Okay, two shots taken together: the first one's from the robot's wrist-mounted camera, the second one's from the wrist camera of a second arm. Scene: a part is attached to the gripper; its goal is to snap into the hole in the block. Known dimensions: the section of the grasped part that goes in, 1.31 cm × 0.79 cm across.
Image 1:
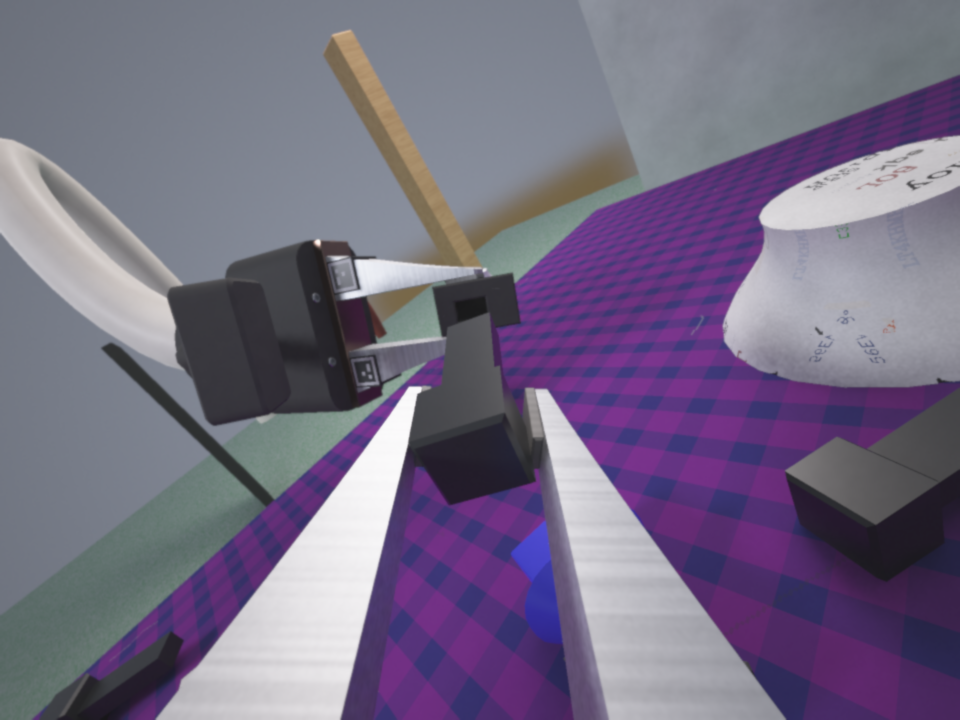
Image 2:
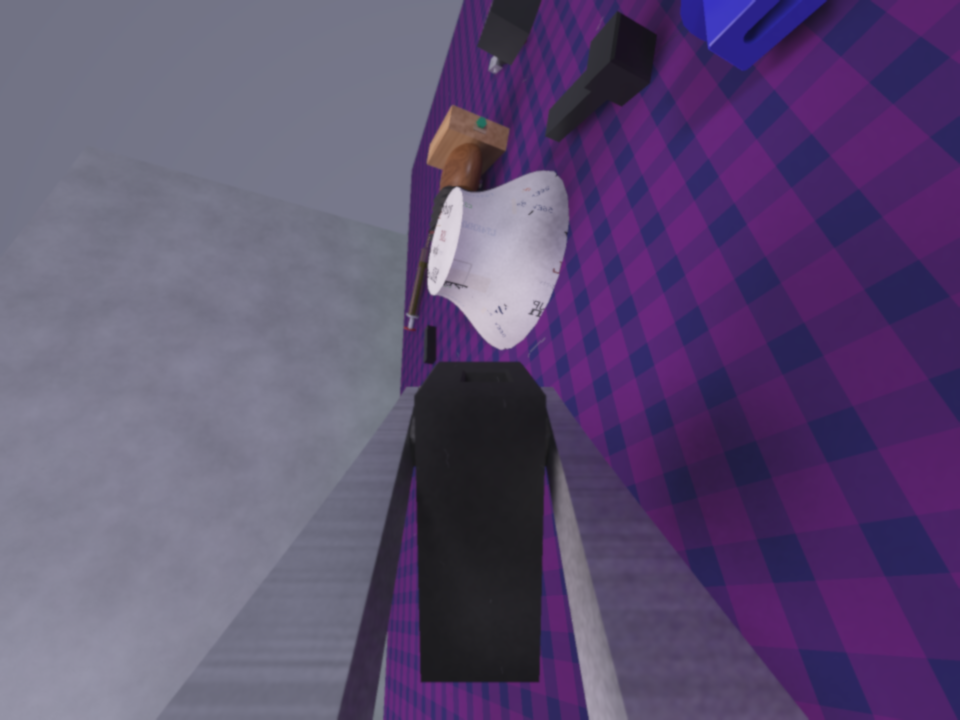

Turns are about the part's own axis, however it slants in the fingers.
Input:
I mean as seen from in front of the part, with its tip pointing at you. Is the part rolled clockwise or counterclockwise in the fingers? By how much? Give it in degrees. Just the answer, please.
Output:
Clockwise, 22°
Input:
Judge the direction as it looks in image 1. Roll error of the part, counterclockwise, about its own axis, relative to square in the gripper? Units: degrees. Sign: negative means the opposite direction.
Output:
+22
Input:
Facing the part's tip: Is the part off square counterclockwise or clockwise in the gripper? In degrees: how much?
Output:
Clockwise, 22°
